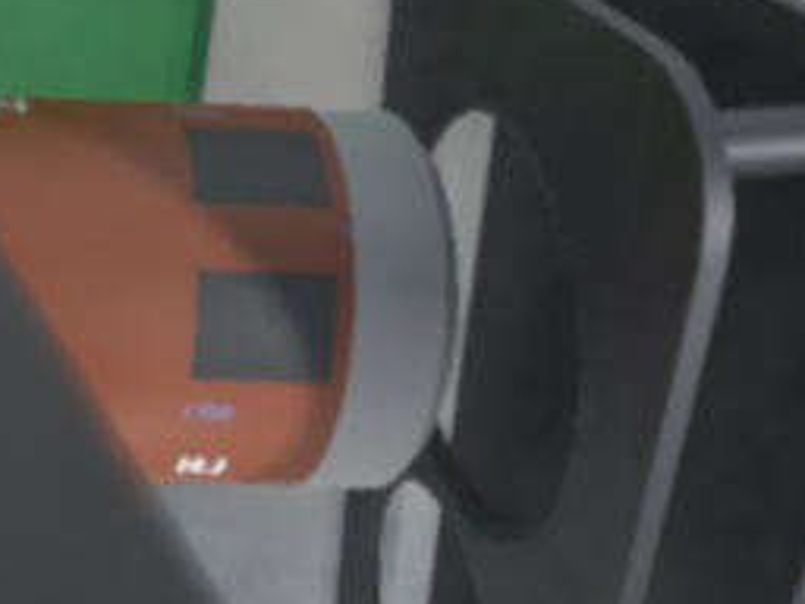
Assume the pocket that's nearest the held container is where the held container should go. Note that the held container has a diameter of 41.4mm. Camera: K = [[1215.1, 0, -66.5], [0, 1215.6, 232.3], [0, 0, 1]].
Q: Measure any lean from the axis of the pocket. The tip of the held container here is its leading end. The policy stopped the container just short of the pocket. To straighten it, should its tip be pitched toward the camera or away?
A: Its tip should be pitched toward the camera.
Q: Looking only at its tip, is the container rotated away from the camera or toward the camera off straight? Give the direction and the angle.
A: Away from the camera, 4°
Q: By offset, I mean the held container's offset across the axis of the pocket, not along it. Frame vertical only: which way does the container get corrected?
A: Toward the bottom
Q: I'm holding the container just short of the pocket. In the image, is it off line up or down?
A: up
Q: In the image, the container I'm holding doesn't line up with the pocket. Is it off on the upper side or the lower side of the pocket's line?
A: upper
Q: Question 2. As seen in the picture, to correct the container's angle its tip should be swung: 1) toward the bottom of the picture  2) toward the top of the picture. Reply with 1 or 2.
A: 2
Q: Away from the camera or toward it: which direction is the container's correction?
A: Toward the camera.
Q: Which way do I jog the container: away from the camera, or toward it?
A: toward
